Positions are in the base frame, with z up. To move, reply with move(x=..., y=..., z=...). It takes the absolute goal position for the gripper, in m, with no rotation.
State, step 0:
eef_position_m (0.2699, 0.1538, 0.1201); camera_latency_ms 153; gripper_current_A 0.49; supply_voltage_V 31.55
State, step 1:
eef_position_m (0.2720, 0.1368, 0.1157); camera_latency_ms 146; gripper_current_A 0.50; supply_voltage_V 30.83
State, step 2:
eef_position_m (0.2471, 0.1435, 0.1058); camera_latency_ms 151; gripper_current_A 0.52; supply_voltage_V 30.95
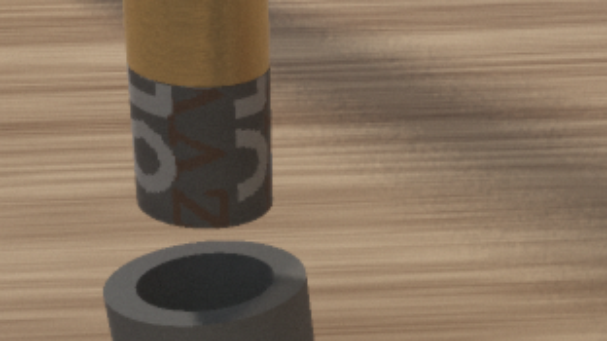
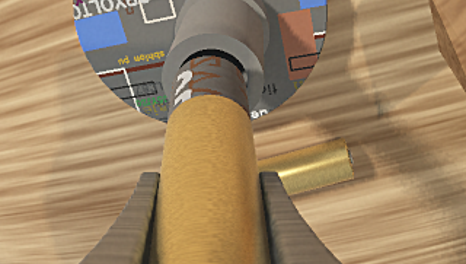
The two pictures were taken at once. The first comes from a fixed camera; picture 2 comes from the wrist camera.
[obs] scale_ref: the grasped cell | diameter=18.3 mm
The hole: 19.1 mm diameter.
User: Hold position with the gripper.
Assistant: move(x=0.2471, y=0.1435, z=0.1058)
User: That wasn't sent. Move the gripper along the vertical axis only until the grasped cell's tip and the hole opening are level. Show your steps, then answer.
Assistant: Now at (0.2471, 0.1435, 0.1058)
Move by (0.0000, 0.0000, -0.0103)
x: 0.2471 + 0.0000 = 0.2471
y: 0.1435 + 0.0000 = 0.1435
z: 0.1058 - 0.0103 = 0.0955
=> move(x=0.2471, y=0.1435, z=0.0955)
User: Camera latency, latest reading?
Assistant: 151 ms
